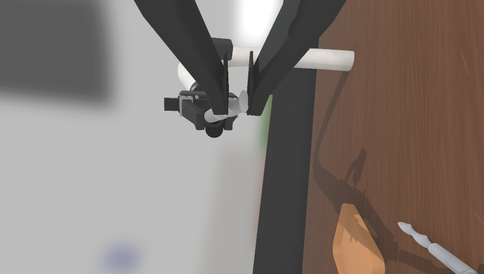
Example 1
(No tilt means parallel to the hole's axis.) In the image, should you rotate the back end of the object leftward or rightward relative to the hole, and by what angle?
Leftward, 10°
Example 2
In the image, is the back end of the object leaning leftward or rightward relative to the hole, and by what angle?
Rightward, 10°
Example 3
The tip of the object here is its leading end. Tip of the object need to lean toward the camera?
Yes
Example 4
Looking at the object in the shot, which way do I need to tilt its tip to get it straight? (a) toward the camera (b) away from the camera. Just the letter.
a
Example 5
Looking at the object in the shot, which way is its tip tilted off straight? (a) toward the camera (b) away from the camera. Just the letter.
b
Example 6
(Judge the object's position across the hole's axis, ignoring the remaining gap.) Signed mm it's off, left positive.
3.1 mm
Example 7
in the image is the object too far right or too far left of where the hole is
too far left
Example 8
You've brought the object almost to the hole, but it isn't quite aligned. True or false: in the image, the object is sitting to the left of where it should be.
True
